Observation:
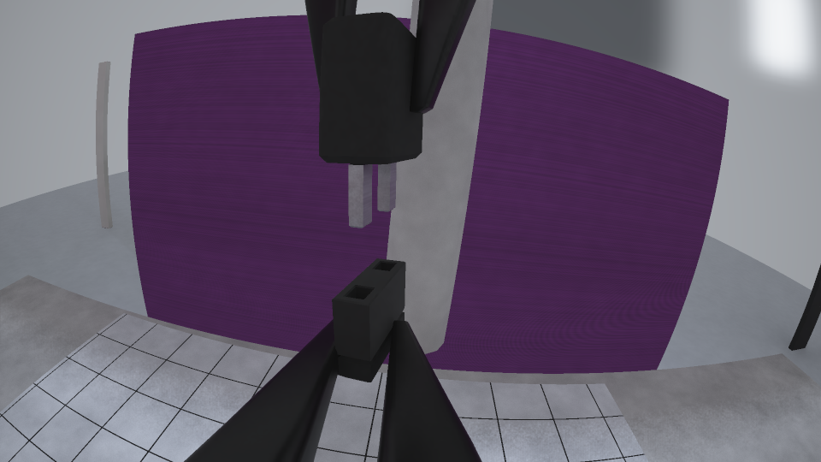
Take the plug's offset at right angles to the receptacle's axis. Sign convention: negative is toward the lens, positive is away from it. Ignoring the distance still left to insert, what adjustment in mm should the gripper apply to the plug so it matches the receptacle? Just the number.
-2.6
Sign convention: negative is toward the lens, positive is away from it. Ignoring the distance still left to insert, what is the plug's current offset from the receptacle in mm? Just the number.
2.6
